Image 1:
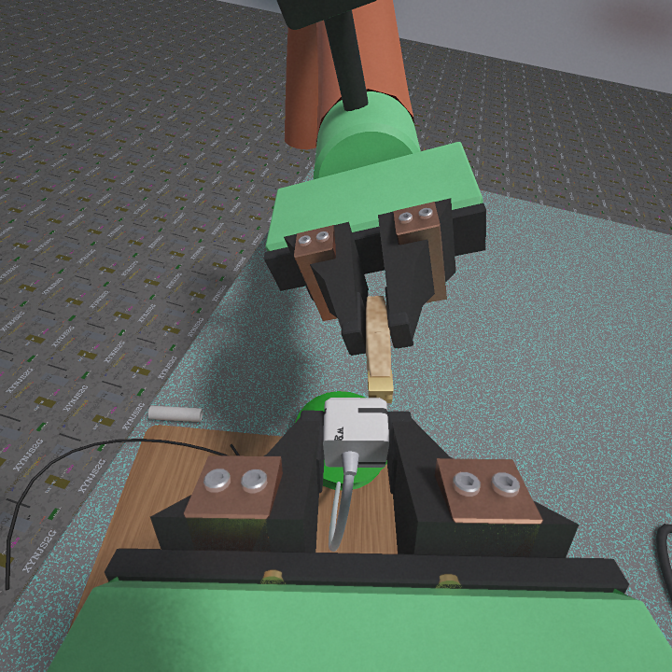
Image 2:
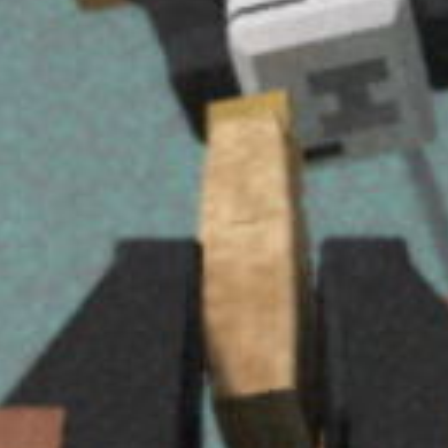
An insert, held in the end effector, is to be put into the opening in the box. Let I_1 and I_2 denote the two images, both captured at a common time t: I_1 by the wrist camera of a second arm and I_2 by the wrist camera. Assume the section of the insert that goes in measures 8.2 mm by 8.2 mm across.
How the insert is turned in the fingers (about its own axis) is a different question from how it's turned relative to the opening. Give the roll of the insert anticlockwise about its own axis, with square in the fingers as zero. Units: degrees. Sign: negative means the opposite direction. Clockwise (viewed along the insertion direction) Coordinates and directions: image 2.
12.8

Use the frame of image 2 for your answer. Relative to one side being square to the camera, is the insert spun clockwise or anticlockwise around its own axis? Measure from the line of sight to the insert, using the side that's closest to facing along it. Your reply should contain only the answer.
Anticlockwise

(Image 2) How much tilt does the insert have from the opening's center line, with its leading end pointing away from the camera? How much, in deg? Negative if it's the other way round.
0.0

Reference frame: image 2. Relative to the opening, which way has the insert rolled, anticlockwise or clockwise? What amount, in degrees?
1.5° clockwise
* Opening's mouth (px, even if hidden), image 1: (349, 410)
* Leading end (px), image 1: (380, 397)
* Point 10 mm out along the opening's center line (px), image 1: (349, 385)
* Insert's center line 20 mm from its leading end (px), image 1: (378, 351)
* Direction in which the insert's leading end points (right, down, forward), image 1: [-0.03, 0.77, -0.64]
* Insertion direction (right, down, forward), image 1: [-0.03, 0.77, -0.64]
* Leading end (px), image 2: (255, 127)
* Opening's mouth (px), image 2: (353, 98)
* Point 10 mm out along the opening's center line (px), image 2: (361, 151)
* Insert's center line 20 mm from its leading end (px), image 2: (259, 245)
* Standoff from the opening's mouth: 4.2 mm
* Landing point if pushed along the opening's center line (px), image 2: (255, 106)
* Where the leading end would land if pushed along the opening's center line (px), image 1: (381, 408)
